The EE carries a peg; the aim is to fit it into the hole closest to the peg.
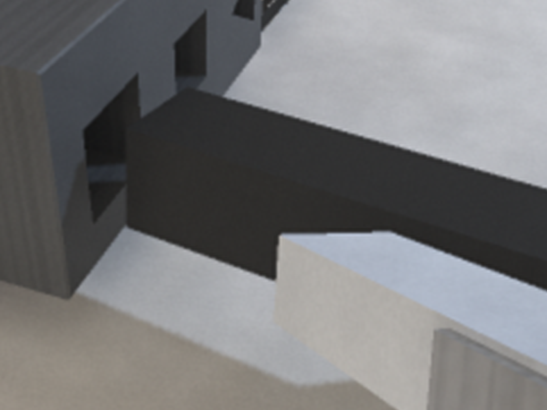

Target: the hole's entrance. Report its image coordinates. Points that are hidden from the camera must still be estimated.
(115, 147)
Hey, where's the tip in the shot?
(157, 155)
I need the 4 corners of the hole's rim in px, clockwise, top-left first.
(138, 72), (143, 162), (93, 225), (82, 130)
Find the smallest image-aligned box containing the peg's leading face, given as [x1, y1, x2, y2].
[125, 86, 187, 227]
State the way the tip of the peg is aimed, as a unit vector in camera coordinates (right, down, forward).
[-0.89, -0.27, 0.36]
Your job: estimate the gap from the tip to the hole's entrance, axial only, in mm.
10.1 mm
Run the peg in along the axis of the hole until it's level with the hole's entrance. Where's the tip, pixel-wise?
(115, 145)
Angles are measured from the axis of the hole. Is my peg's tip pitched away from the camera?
Yes.
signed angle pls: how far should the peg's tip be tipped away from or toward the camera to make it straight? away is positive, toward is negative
-6.1°
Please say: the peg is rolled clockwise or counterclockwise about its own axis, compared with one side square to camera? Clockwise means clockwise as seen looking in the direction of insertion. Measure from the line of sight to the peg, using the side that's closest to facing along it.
Counterclockwise
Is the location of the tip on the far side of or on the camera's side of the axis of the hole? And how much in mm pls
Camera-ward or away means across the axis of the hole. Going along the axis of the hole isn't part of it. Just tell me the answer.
Camera's side, 0.3 mm
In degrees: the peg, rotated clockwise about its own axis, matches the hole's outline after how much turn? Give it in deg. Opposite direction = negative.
-6.7
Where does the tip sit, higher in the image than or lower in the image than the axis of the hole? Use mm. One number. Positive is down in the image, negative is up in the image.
-0.4
